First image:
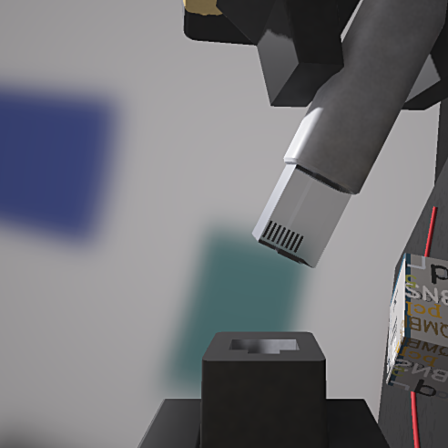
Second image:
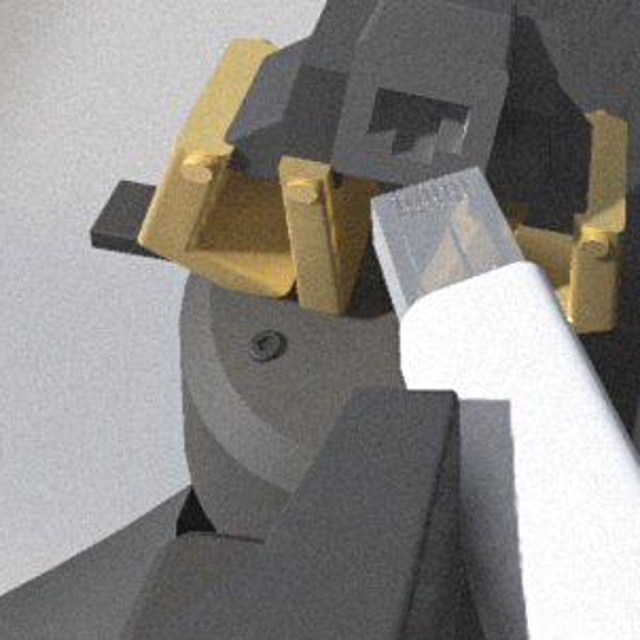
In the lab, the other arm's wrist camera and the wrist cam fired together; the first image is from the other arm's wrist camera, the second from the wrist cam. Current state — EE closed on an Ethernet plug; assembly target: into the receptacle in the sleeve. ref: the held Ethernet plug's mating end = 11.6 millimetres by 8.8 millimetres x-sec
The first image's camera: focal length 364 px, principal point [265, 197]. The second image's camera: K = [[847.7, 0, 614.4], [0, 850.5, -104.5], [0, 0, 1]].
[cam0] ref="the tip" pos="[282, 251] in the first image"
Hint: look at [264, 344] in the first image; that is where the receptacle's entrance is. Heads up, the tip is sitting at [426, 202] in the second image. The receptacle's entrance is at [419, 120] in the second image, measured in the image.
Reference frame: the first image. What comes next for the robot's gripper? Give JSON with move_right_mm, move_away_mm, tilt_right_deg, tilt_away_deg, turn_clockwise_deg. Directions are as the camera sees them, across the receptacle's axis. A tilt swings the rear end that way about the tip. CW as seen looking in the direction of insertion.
{"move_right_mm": -3.3, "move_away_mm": -0.1, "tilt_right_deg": -27, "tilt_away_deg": 7, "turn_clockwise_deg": 14}

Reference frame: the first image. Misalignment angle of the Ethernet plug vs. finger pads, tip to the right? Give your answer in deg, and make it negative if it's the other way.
-28
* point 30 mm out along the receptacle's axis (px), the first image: [264, 177]
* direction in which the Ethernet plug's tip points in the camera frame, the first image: [-0.45, 0.89, 0.00]
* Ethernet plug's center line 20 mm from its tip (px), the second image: [491, 362]
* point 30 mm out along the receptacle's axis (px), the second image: [368, 285]
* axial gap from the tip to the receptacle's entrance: 16.3 mm
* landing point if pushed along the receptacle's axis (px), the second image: [445, 126]
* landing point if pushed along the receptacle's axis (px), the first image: [282, 344]

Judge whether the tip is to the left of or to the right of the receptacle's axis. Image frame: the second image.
right
